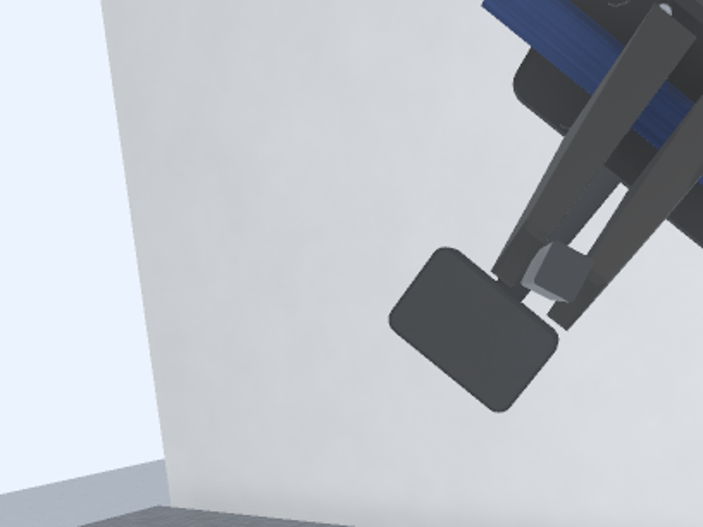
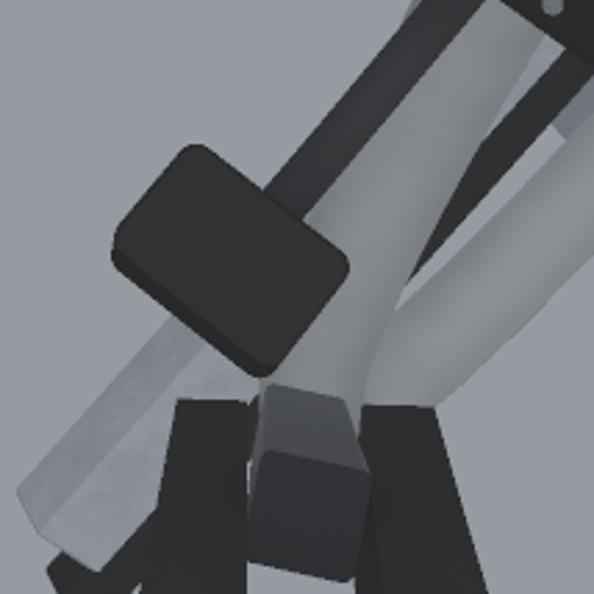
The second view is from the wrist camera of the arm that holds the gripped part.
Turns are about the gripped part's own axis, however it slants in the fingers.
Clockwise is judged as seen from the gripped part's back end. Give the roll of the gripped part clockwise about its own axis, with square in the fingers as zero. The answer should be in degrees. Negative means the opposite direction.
10
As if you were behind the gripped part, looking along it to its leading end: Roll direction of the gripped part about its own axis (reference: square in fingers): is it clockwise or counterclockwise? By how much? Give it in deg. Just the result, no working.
10° clockwise
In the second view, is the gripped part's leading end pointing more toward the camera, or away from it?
away
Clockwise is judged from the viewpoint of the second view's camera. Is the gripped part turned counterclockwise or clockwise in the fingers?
clockwise
